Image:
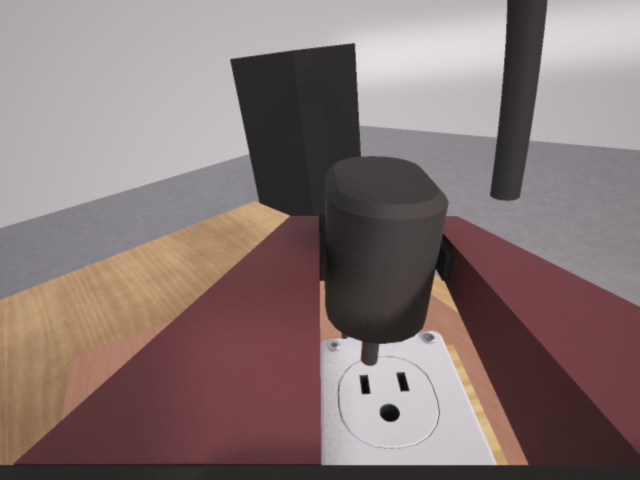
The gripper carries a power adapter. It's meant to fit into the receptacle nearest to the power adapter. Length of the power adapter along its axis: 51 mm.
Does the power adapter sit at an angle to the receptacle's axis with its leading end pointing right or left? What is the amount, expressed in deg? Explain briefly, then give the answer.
Leading end at [366, 345]
50 mm back along its center line: [381, 181]
If it were straight, that would be at [356, 182]
The difference has a component of 24.5 px right
At about 4.51 px/mm, that's 24.5 / 4.51 = 5.4 mm
Its top leans asin(5.4 / 50) = 6° that way, so its leading end points left
Answer: left, 6°
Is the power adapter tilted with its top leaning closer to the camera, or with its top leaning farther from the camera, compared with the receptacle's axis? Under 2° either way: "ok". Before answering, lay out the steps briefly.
Leading end at [366, 345]
50 mm back along its center line: [381, 181]
If it were straight, that would be at [356, 182]
The difference has a component of 1.1 px farther from the camera
At about 1.52 px/mm, that's 1.1 / 1.52 = 0.7 mm
Its top leans asin(0.7 / 50) = 1° that way, so its leading end points closer to the camera
Answer: ok
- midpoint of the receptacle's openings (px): [386, 396]
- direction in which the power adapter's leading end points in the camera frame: [0.00, 0.88, 0.48]
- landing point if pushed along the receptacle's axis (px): [369, 396]
